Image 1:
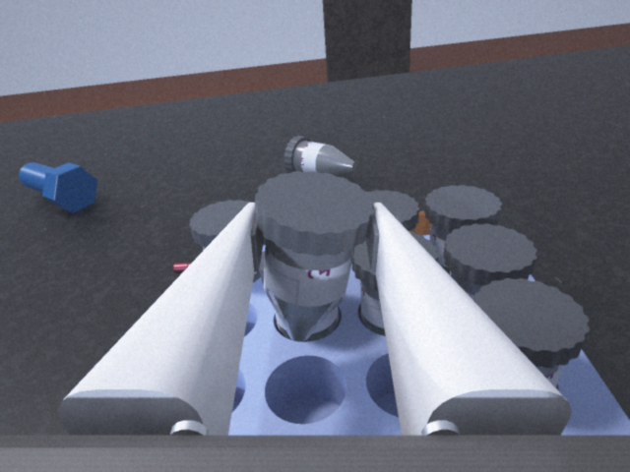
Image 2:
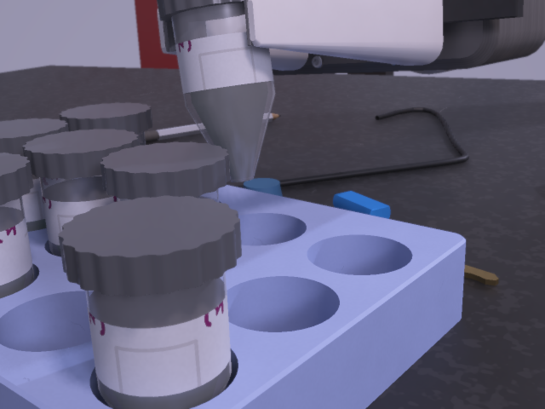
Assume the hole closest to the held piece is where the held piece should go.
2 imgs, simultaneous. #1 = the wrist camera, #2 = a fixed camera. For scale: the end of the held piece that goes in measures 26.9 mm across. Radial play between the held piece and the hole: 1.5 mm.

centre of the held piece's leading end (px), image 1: (298, 335)
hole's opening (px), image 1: (305, 387)
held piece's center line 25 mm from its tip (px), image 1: (305, 283)
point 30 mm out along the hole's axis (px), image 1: (297, 327)
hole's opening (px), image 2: (260, 228)
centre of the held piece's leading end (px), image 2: (242, 180)
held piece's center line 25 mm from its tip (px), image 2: (230, 97)
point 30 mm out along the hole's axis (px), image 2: (256, 136)
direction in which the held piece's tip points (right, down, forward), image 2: [0.14, 0.98, 0.15]
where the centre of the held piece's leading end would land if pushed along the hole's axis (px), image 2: (245, 236)
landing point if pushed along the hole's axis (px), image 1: (303, 369)
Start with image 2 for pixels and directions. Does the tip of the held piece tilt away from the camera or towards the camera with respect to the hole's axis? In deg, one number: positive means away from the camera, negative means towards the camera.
-9
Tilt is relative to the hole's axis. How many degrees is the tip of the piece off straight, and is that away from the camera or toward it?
9°, toward the camera
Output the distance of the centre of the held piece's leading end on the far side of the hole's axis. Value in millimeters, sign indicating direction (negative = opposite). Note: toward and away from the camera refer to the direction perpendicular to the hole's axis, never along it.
-6.8
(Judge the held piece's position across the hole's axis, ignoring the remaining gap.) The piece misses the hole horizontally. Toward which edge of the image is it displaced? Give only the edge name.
left
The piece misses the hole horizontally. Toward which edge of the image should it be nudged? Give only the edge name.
right
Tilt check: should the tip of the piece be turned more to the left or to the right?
left
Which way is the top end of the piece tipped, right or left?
It's tipped left.
